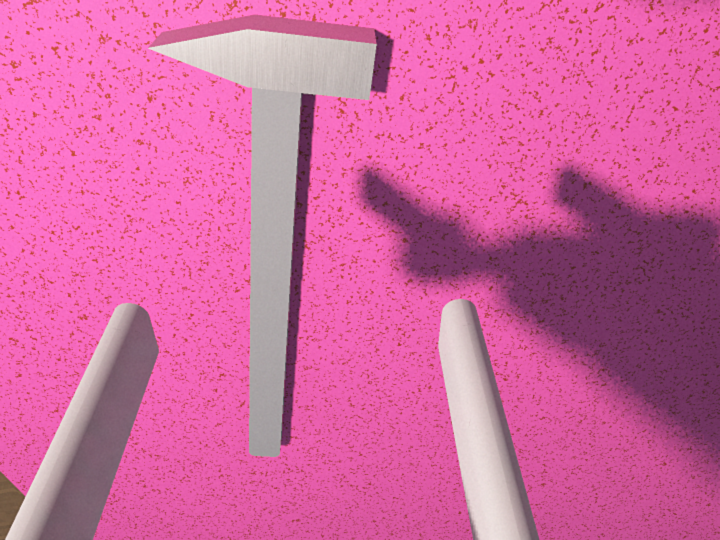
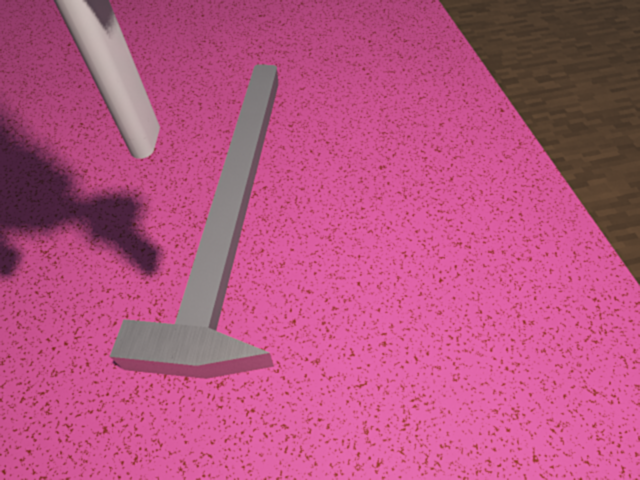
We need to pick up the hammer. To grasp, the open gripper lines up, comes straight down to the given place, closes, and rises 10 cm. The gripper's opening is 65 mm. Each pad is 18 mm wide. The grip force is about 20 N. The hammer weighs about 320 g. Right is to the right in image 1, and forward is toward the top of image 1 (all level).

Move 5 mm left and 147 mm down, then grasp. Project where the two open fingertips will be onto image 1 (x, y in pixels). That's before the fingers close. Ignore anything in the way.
(231, 96) and (383, 95)

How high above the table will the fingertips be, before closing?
9 mm

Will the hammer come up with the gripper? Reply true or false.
true

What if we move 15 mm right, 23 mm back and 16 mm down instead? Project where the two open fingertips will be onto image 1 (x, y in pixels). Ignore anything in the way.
(241, 352) and (477, 349)

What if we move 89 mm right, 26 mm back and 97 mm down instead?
(462, 207) and (628, 205)

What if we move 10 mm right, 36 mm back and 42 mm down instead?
(241, 324) and (443, 322)

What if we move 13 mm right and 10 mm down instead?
(221, 302) and (489, 299)
